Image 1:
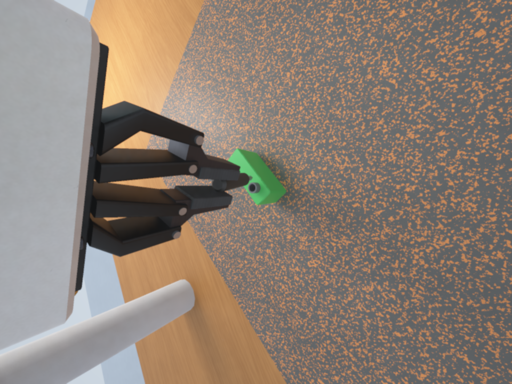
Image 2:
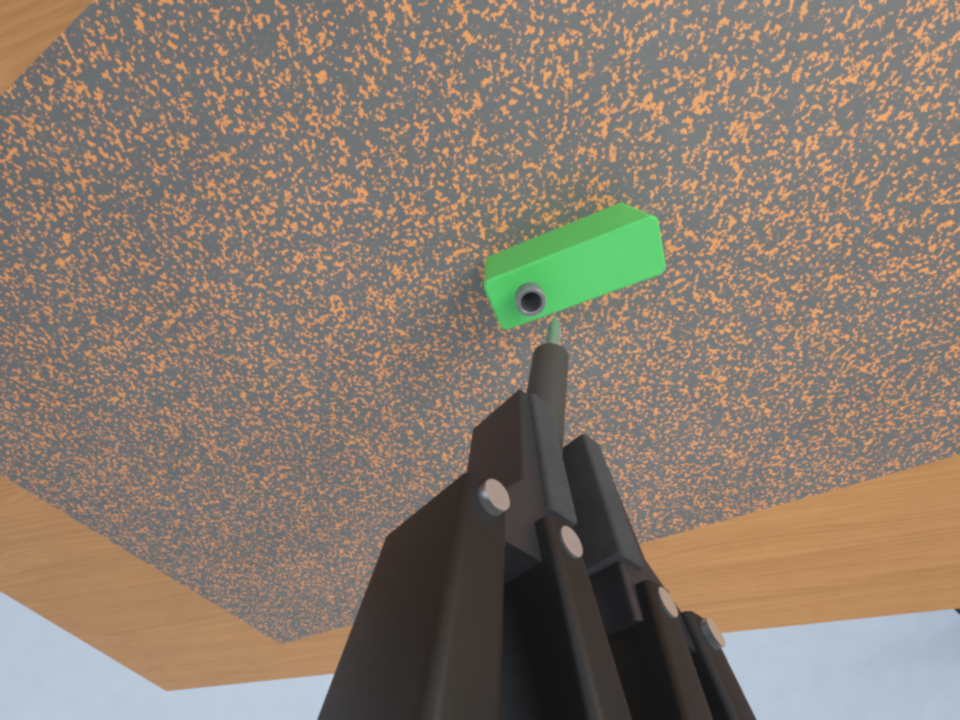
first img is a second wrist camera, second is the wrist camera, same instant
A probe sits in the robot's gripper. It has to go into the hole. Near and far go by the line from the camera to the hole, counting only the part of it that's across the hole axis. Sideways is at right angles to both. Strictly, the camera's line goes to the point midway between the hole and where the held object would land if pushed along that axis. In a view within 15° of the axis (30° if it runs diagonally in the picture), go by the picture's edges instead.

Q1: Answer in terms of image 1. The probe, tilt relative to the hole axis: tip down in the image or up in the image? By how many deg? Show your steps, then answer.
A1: Tip at (252, 177)
50 mm back along its center line: (229, 181)
If it were straight, that would be at (214, 175)
The difference has a component of 6.5 px down in the image
At about 1.28 px/mm, that's 6.5 / 1.28 = 5.1 mm
Its back end leans asin(5.1 / 50) = 6° that way, so its tip points up in the image
Answer: Up, 6 degrees
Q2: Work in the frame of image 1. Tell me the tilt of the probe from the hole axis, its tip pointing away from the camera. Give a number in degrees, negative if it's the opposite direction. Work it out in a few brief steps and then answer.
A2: If it were straight, the probe would be seen about 37° from end-on
It's seen about 21° from end-on
Its back end leans 37 - 21 = 16° toward the camera, so its tip points away from the camera
Answer: 16
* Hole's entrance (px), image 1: (252, 187)
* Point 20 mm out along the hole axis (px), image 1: (239, 188)
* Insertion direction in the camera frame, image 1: [0.57, -0.02, 0.82]
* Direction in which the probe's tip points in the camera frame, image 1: [0.33, -0.13, 0.94]
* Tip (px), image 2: (555, 316)
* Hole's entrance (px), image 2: (531, 302)
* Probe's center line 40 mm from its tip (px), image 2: (546, 394)
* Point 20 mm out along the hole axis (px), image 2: (536, 325)
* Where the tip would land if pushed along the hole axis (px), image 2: (554, 314)
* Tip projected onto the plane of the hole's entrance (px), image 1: (253, 177)
